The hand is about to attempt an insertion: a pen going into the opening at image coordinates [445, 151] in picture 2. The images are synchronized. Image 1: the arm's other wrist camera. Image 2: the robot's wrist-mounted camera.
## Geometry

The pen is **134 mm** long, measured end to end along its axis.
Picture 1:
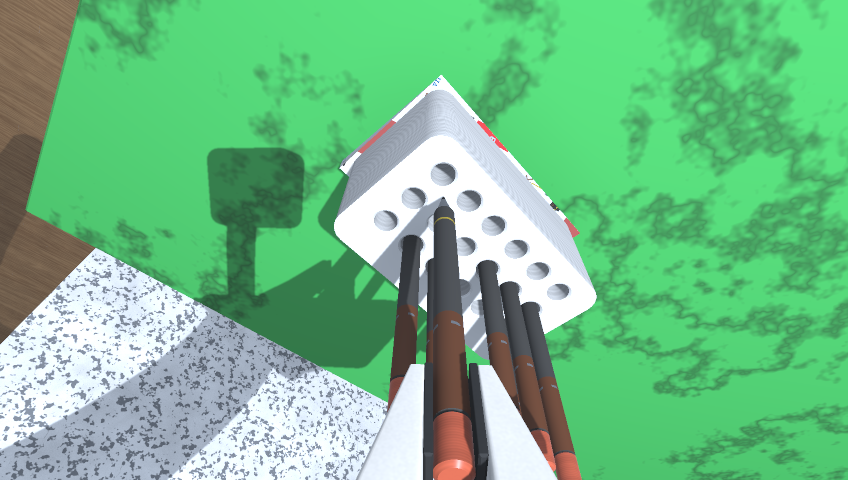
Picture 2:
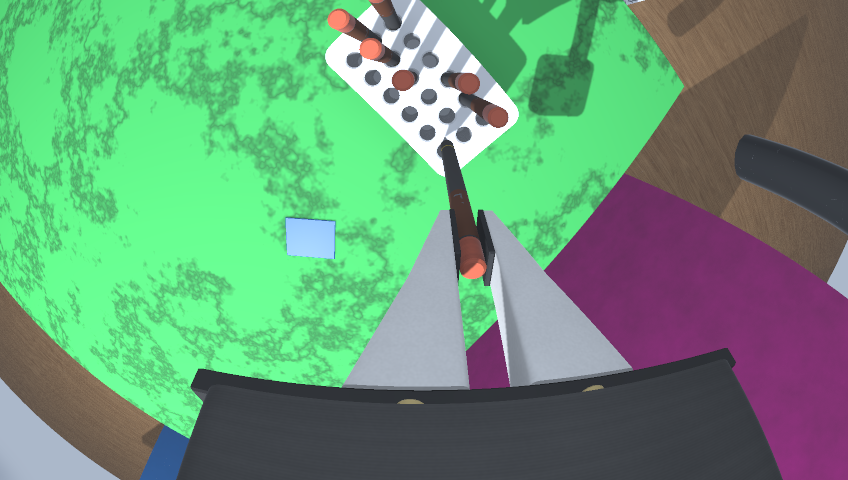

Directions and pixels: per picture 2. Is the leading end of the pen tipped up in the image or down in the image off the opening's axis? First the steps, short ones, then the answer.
Leading end at x=444, y=137
50 mm back along its center line: x=451, y=165
If it were straight, that would be at x=451, y=156
The difference has a component of 9.3 px down in the image
At about 1.87 px/mm, that's 9.3 / 1.87 = 5.0 mm
Its tail end leans asin(5.0 / 50) = 6° that way, so its leading end points up in the image
Answer: Up
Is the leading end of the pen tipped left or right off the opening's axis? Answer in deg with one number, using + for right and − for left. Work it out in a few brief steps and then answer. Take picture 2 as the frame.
Leading end at x=444, y=137
50 mm back along its center line: x=451, y=165
If it were straight, that would be at x=451, y=156
The difference has a component of 0.3 px right
At about 1.95 px/mm, that's 0.3 / 1.95 = 0.2 mm
Its tail end leans asin(0.2 / 50) = 0° that way
Answer: 0
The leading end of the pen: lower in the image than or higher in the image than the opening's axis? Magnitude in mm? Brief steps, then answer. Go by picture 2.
Leading end at x=444, y=137, opening at x=445, y=151
Gap along the axis ≈ 1.1 mm
Pushed straight in, it lands at x=444, y=137
Its miss has a component of 13.9 px up in the image
Scale that way ≈ 1.47 px/mm
Offset = 13.9 / 1.47 = 9.5 mm
Answer: 9.5 mm higher
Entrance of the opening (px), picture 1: x=443, y=175
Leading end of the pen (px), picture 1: x=443, y=197
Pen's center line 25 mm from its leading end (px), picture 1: x=444, y=222
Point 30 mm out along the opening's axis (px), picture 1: x=444, y=212
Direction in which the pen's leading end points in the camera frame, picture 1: [0.03, -0.48, 0.88]
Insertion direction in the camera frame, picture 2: [-0.01, -0.48, 0.88]
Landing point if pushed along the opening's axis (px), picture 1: x=443, y=196
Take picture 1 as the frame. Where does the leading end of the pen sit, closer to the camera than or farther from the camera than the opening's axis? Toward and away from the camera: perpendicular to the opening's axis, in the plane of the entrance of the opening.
Farther
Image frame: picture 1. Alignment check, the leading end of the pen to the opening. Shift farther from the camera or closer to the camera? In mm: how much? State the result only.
9.5 mm closer
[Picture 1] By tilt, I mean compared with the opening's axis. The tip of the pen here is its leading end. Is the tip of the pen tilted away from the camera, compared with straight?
Yes
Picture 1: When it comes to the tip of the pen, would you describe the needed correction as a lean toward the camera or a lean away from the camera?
Toward
